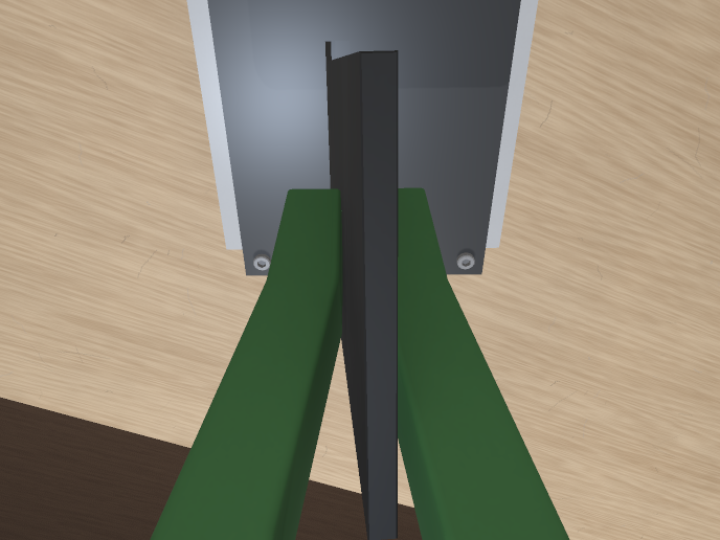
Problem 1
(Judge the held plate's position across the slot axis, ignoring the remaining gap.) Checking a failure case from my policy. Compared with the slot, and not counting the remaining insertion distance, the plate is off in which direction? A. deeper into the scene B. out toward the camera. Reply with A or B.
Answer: A

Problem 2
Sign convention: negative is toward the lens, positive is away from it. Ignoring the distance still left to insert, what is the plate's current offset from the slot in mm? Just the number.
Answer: 2

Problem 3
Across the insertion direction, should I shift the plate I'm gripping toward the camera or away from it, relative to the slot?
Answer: I should shift it toward the camera.

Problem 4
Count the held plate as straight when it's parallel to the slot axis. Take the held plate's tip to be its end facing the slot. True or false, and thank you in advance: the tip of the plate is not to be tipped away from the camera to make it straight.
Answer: True

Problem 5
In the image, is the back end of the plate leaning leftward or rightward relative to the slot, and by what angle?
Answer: Rightward, 4°

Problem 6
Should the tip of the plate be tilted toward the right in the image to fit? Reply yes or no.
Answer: yes

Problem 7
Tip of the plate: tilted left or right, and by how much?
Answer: Left by 4°
